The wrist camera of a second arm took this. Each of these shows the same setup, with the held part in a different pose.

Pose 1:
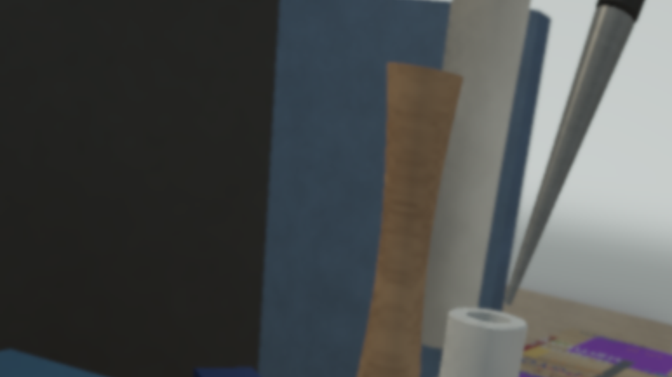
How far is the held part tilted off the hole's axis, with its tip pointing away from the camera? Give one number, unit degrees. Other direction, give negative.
-14
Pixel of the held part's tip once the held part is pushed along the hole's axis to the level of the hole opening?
(503, 324)
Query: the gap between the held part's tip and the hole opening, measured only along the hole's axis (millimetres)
3.6

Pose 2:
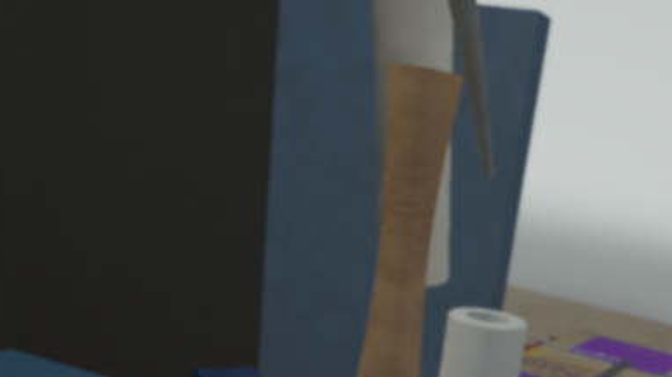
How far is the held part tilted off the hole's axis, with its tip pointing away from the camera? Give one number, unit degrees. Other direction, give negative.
10
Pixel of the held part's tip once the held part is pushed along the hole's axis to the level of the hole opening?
(469, 309)
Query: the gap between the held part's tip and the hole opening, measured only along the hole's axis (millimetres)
23.4

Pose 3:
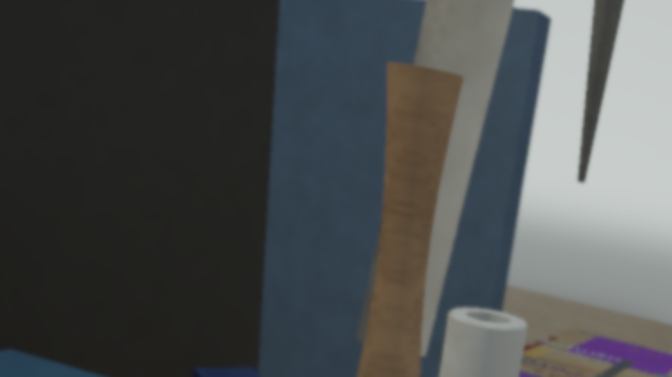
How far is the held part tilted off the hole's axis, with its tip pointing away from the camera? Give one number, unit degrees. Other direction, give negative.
16
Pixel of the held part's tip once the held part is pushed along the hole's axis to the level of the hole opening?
(551, 332)
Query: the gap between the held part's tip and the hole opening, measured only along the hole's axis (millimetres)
25.2

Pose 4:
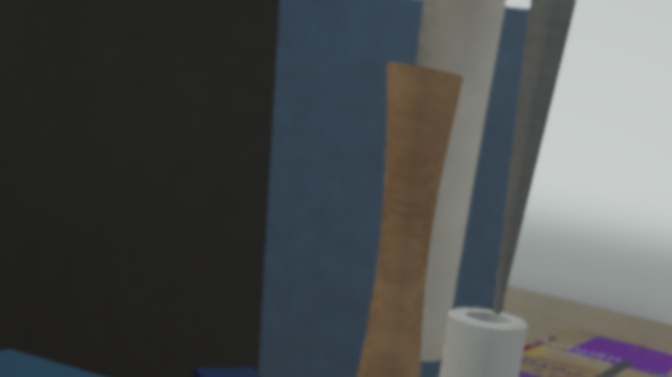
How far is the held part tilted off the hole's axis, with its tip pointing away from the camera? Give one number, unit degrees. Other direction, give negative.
-1
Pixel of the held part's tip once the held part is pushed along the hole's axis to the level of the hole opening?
(495, 320)
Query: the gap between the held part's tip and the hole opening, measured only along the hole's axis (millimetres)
1.3

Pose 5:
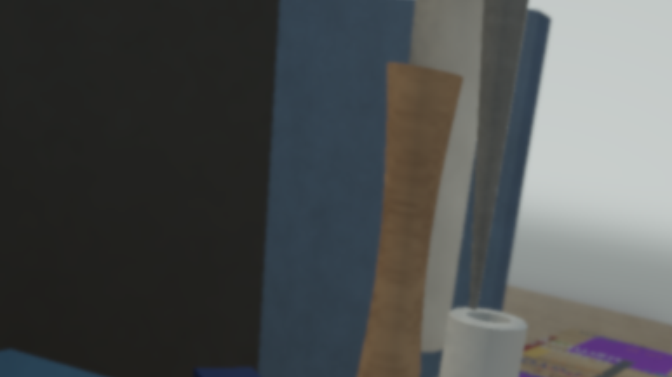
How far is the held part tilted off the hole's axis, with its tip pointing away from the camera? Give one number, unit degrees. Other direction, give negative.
5
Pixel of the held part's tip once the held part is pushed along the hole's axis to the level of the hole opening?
(472, 316)
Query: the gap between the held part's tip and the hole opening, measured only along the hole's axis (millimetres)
1.4

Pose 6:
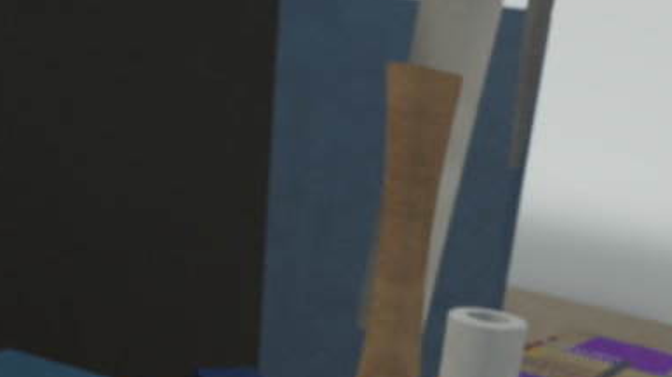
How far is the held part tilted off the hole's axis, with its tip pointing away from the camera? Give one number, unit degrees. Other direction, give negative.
0
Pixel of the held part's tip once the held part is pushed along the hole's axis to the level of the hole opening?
(489, 317)
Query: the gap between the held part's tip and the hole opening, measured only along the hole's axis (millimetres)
25.5

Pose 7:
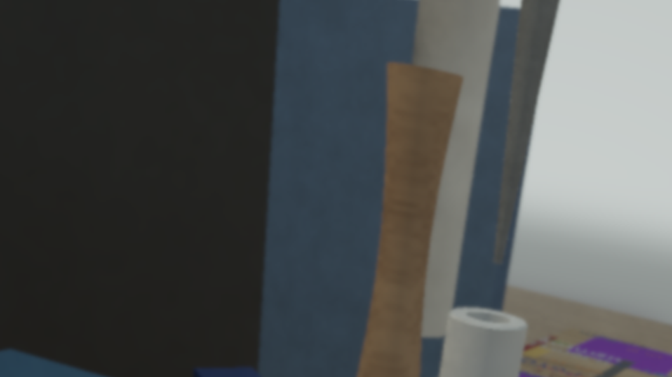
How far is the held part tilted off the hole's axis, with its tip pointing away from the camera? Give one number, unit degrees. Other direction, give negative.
0
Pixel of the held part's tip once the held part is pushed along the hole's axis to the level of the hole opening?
(488, 317)
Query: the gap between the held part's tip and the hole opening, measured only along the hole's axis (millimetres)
9.7
